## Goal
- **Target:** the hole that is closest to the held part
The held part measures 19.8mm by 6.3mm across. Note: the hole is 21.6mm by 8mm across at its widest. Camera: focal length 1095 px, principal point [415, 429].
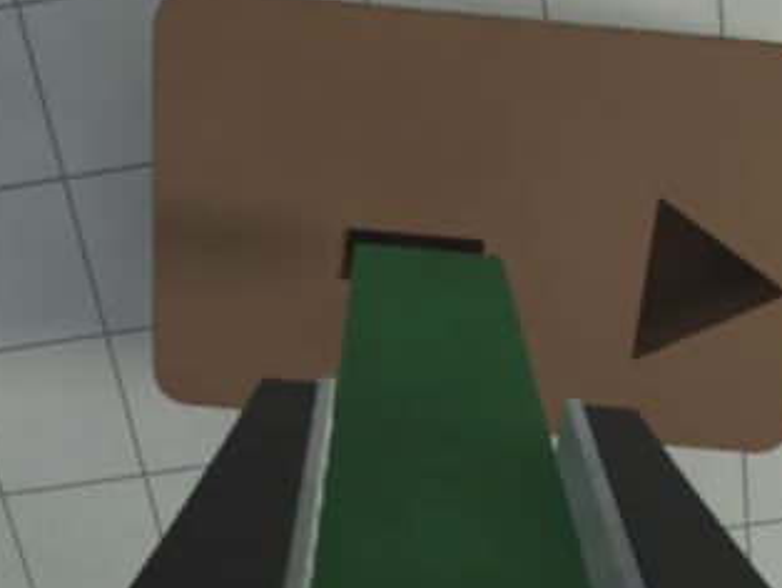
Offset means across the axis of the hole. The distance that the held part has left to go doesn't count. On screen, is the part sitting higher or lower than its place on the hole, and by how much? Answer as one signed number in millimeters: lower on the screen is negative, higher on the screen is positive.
+1.9 mm
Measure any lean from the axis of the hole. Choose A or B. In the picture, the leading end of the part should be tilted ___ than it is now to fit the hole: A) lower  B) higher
A
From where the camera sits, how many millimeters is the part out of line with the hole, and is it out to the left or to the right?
2.3 mm, to the right
